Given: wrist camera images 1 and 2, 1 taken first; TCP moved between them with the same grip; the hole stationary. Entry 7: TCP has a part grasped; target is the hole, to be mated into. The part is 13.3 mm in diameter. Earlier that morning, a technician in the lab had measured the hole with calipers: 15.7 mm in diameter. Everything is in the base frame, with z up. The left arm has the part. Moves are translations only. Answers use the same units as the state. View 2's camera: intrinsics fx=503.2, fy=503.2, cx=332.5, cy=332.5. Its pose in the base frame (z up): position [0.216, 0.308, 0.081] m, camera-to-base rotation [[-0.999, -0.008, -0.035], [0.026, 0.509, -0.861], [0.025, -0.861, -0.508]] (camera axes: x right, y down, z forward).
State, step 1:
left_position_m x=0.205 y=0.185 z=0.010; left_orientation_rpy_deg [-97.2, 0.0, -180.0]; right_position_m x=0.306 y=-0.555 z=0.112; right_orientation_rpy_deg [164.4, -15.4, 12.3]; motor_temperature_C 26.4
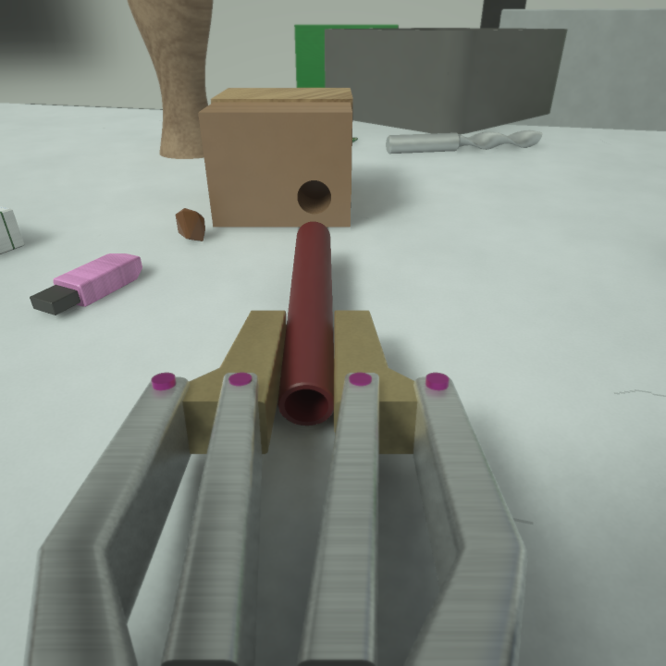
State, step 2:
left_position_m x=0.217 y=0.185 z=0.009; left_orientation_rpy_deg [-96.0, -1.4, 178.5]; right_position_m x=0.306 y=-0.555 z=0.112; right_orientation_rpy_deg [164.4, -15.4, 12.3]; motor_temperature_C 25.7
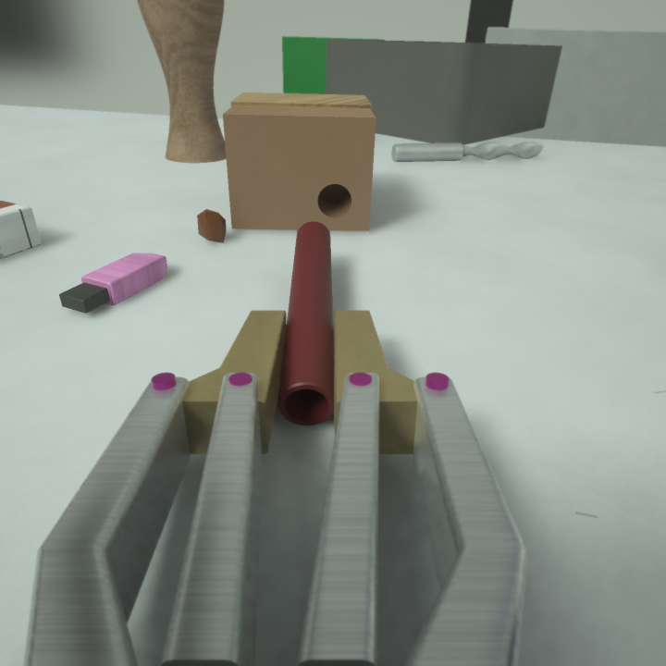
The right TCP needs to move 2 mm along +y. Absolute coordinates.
x=0.306 y=-0.553 z=0.112

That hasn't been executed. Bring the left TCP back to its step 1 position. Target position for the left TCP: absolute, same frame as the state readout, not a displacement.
x=0.205 y=0.185 z=0.010

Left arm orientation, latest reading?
[-96.0, -1.4, 178.5]
